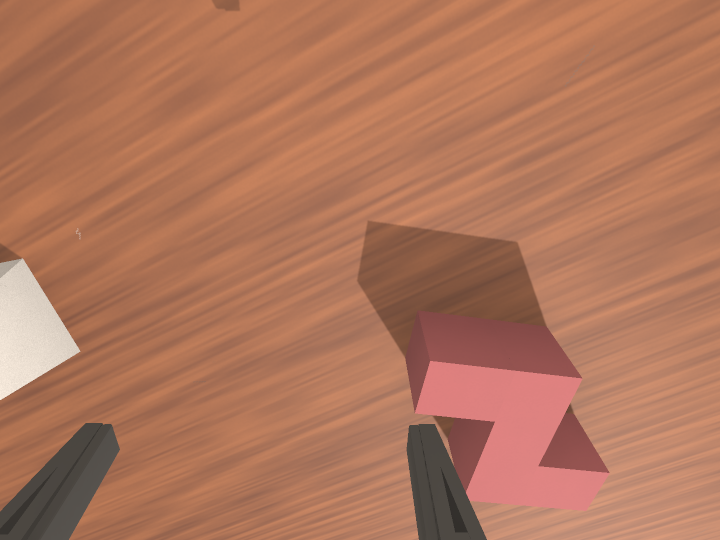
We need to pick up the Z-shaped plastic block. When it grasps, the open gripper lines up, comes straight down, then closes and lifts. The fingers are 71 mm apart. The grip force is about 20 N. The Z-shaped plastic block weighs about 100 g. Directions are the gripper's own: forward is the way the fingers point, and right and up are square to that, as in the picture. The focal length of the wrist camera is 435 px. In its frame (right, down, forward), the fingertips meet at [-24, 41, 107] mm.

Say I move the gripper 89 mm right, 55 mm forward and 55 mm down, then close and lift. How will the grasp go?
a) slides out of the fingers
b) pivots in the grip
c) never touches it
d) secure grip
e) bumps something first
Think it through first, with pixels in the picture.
Open fingertips: [425, 424] and [592, 425]
Their height above the table: 22 mm
Way in: clear.
The fingers overlap it by 11 mm from their tips.
Width at the pads: 26 mm
Once gripped, the pads press on it about 5° from head-on.
Weight: about 100 g
Center of mass: [504, 413], 1 mm horizontally from the middle of where it's gripped
The pads can hold that.
Answer: d

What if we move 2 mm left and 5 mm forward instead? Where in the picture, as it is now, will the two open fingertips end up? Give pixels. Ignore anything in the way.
[119, 421] and [399, 421]

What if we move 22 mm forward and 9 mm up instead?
[146, 350] and [400, 352]

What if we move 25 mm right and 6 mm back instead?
[211, 458] and [514, 458]
